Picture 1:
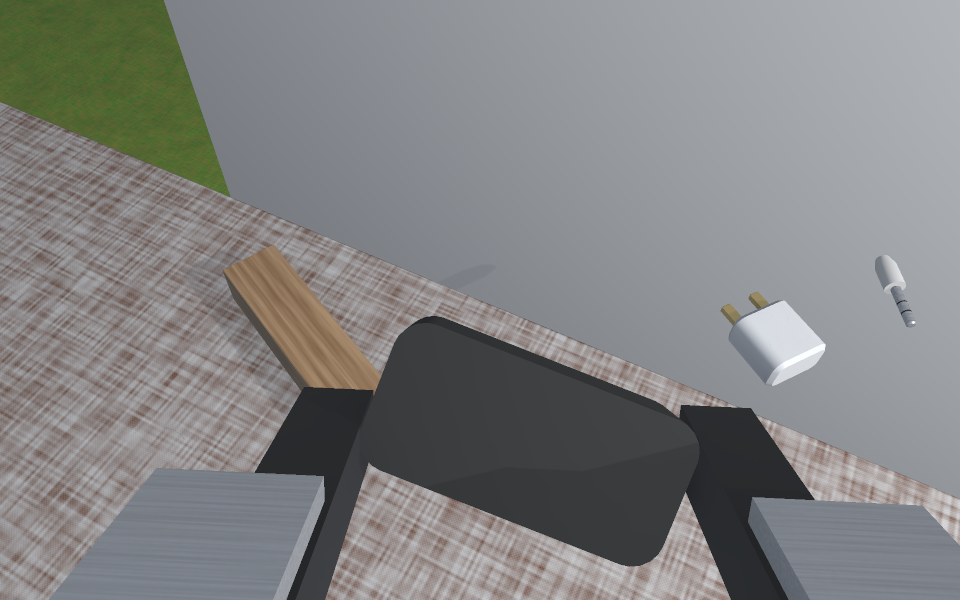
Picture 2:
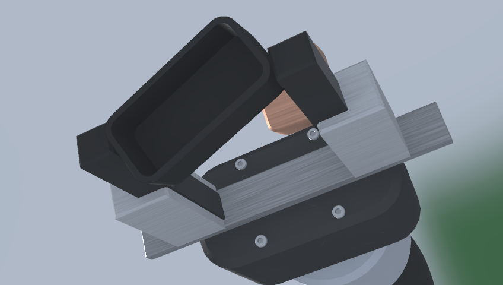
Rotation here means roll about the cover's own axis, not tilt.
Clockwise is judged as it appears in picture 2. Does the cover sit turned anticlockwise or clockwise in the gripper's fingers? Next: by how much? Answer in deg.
Anticlockwise, 19°
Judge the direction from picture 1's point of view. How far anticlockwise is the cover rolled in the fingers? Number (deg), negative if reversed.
-19
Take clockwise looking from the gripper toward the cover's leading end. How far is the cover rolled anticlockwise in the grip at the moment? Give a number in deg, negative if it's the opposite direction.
-19
